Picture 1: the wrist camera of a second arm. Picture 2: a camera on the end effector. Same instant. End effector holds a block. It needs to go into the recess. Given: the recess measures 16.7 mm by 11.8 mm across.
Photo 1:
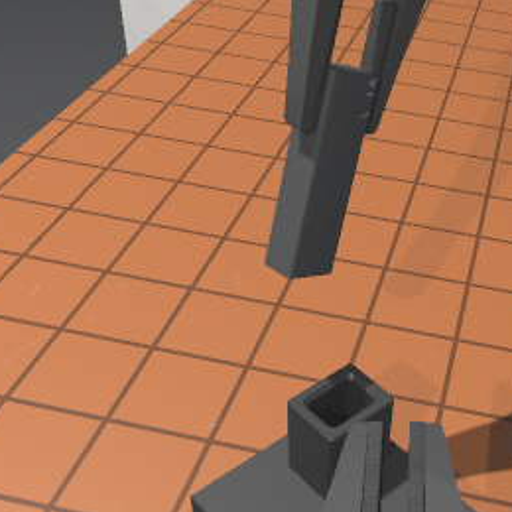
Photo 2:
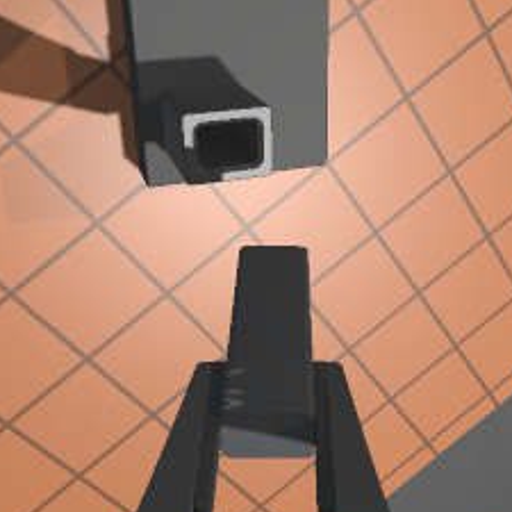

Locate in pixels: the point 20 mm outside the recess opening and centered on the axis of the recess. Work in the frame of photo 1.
x=344, y=347

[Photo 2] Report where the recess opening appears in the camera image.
x=229, y=146

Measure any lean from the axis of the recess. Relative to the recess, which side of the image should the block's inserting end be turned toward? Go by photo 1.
Right

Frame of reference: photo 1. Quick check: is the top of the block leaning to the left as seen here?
No.

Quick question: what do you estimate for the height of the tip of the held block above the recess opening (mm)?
35 mm

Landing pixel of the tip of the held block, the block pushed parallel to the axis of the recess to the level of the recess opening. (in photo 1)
x=298, y=363

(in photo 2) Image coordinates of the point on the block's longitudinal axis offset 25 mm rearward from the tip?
x=271, y=332

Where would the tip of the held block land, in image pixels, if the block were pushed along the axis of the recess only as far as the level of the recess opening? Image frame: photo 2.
x=233, y=212

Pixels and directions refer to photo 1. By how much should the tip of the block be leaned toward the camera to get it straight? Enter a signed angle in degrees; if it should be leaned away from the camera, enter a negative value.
-18°

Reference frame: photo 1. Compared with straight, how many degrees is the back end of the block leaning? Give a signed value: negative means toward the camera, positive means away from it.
+18°

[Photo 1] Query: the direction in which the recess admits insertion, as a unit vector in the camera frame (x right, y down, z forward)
[-0.09, 0.77, 0.64]

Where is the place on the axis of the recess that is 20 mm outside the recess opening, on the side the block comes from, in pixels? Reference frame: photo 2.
x=251, y=168

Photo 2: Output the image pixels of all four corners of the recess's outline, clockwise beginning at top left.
x=196, y=127, x=258, y=120, x=260, y=163, x=199, y=171

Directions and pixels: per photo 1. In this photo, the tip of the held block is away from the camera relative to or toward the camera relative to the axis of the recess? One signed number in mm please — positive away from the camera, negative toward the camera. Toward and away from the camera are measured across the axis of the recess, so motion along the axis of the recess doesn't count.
14

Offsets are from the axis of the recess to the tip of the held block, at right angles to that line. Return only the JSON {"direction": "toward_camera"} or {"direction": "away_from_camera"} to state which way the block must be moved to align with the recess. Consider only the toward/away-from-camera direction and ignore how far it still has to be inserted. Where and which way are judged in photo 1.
{"direction": "toward_camera"}

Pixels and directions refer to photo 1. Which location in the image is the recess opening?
x=341, y=399

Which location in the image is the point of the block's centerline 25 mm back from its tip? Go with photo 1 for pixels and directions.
x=318, y=178

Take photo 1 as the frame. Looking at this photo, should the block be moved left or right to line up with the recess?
It should be moved right.

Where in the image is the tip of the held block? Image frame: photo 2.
x=273, y=266

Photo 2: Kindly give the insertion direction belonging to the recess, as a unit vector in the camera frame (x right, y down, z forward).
[-0.33, -0.40, 0.86]

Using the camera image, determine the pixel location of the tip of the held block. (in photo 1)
x=298, y=268
